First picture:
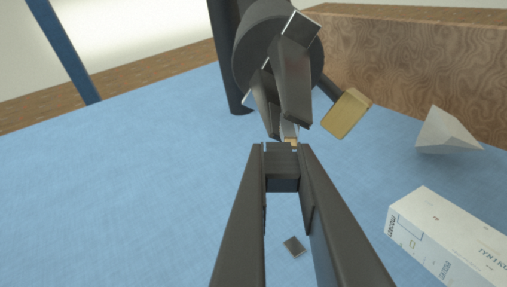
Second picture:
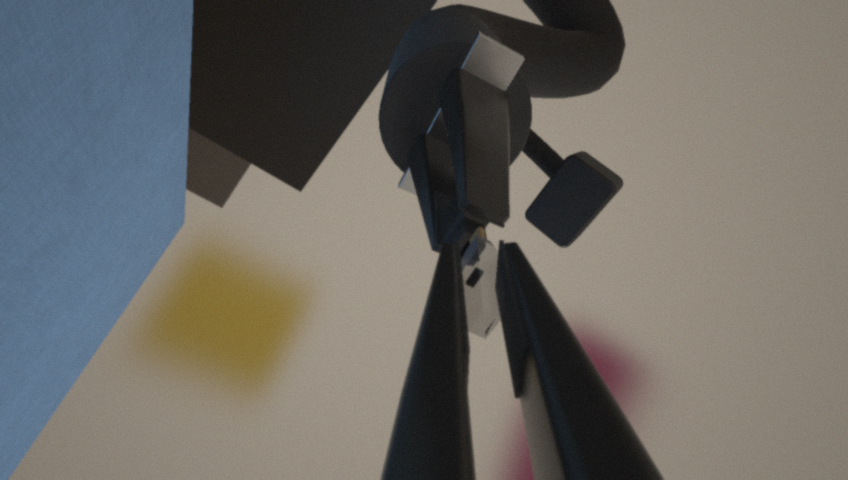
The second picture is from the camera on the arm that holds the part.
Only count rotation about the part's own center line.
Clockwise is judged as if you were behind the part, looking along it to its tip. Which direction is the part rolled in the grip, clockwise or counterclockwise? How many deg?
clockwise, 29°

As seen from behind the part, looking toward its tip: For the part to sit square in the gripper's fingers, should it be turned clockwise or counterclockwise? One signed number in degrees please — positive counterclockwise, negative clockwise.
29
